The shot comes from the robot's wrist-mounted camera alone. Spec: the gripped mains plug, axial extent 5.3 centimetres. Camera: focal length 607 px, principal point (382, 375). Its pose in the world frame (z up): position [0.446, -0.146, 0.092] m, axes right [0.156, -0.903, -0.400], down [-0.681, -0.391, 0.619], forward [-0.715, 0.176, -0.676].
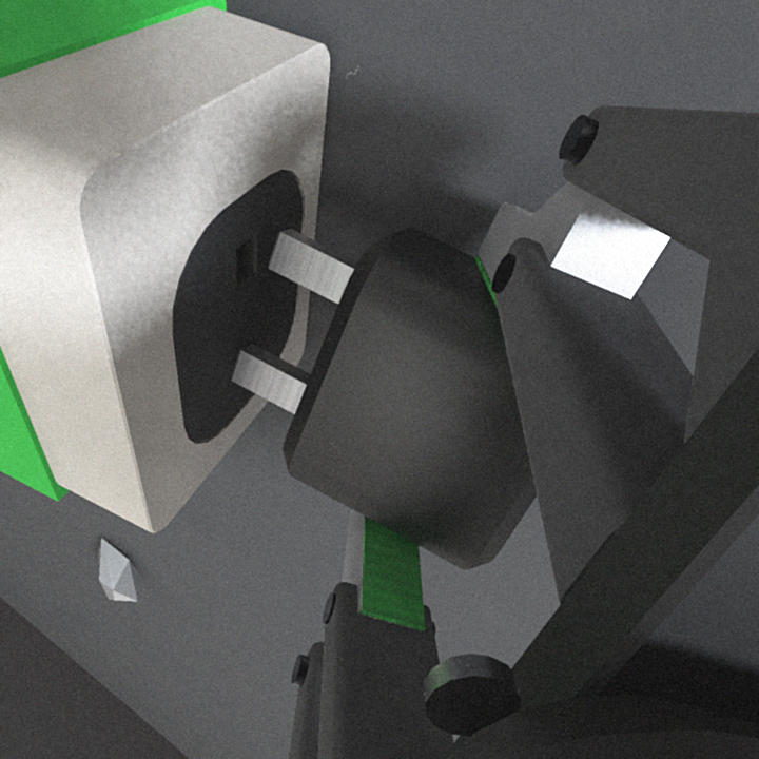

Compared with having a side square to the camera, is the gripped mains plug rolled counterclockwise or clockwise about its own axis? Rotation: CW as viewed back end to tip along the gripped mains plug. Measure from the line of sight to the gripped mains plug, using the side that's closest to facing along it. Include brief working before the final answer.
Across its tip, its midline runs from (234, 375) to (283, 228)
Square to the camera, that would run from (218, 381) to (295, 231)
So it's rolled about 25° counterclockwise
=> Counterclockwise

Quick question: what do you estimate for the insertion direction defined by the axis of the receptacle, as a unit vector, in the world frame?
[0.00, 1.00, 0.00]

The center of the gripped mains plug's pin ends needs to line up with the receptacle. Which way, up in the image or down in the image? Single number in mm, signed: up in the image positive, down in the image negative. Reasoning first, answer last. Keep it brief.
Tip at (257, 306), receptacle at (247, 314)
Gap along the axis ≈ 1.5 mm
Pushed straight in, it lands at (249, 303)
Its miss has a component of 11.3 px up in the image
Scale that way ≈ 5.89 px/mm
Offset = 11.3 / 5.89 = 1.9 mm
=> -1.9

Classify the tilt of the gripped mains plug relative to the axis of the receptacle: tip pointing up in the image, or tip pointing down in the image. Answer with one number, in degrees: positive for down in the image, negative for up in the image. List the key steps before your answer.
Tip at (257, 306)
30 mm back along its center line: (415, 388)
If it were straight, that would be at (420, 376)
The difference has a component of 13.0 px down in the image
At about 6.18 px/mm, that's 13.0 / 6.18 = 2.1 mm
Its back end leans asin(2.1 / 30) = 4° that way, so its tip points up in the image
=> -4

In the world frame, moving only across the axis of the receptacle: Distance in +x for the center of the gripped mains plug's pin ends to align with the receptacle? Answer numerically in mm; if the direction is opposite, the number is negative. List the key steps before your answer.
Move down in the image ≈ 1.9 mm, along [-0.70, 0.00, 0.72]
Move away from the camera ≈ 1.0 mm, along [-0.72, 0.00, -0.70]
x: 1.9 × -0.7 + 1.0 × -0.72 = -2.0 mm
=> -2.0

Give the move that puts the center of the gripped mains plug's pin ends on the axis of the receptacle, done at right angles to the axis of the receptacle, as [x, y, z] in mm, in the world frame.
[-2.1, 0.0, 0.7]

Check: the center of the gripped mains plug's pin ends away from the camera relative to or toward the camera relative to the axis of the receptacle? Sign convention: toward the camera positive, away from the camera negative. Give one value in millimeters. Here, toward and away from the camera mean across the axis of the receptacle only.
1.0

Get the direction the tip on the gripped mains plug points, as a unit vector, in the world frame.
[0.11, 0.99, 0.00]

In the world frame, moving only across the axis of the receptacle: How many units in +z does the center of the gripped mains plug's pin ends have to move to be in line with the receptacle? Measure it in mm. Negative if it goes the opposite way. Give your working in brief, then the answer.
Move down in the image ≈ 1.9 mm, along [-0.70, 0.00, 0.72]
Move away from the camera ≈ 1.0 mm, along [-0.72, 0.00, -0.70]
z: 1.9 × 0.72 + 1.0 × -0.7 = 0.7 mm
=> 0.7

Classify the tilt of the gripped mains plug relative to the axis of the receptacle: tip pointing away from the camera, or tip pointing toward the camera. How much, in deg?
Toward, 5 deg

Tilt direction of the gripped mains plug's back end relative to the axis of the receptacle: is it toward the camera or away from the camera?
Away

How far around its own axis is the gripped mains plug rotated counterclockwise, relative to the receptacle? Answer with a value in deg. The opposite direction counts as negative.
-21

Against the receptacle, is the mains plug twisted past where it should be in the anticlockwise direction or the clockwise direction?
clockwise
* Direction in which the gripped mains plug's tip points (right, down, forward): [-0.88, -0.46, 0.10]
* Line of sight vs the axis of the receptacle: 66 deg
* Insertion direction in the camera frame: [-0.90, -0.39, 0.18]
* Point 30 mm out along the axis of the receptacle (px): (407, 383)
